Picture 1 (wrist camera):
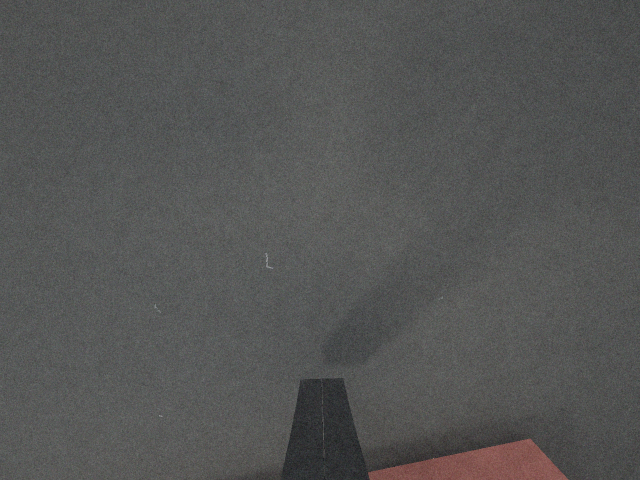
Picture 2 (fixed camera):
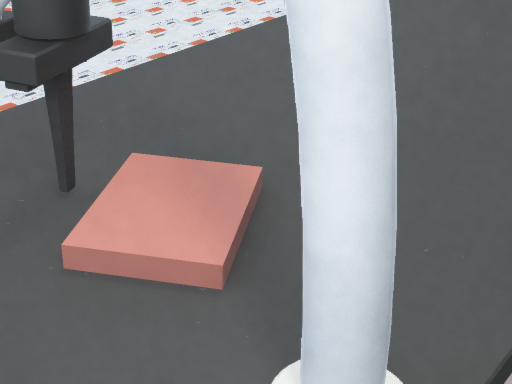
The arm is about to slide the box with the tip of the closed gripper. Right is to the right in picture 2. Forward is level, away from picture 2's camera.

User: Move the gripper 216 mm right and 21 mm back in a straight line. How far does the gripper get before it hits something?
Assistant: About 34 mm
